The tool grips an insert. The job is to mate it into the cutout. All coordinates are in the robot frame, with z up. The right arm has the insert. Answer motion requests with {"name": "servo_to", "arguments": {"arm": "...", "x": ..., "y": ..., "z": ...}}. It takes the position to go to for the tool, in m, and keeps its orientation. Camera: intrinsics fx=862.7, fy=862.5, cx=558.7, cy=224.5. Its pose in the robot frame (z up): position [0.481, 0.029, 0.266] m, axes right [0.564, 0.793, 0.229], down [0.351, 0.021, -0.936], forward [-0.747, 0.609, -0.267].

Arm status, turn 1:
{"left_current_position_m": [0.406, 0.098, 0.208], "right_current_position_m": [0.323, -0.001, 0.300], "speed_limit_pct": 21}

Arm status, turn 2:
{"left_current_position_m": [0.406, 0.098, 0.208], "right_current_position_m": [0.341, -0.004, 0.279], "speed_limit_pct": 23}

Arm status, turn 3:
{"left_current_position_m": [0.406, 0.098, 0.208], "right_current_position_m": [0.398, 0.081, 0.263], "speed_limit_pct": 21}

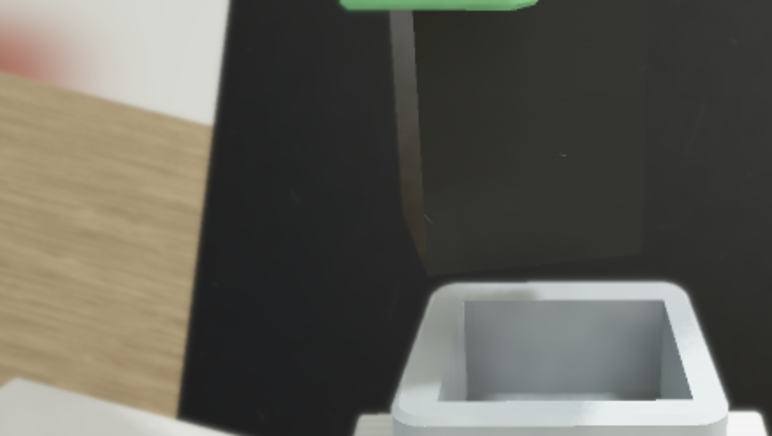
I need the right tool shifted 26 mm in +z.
{"name": "servo_to", "arguments": {"arm": "right", "x": 0.398, "y": 0.081, "z": 0.289}}
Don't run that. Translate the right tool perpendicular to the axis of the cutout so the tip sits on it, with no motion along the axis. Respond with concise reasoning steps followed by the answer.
Now at [0.398, 0.081, 0.263]
Move by [0.007, 0.003, 0.001]
x: 0.398 + 0.007 = 0.405
y: 0.081 + 0.003 = 0.084
z: 0.263 + 0.001 = 0.264
So: {"name": "servo_to", "arguments": {"arm": "right", "x": 0.405, "y": 0.084, "z": 0.264}}
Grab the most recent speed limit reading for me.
21%
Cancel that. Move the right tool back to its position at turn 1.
{"name": "servo_to", "arguments": {"arm": "right", "x": 0.323, "y": -0.001, "z": 0.300}}
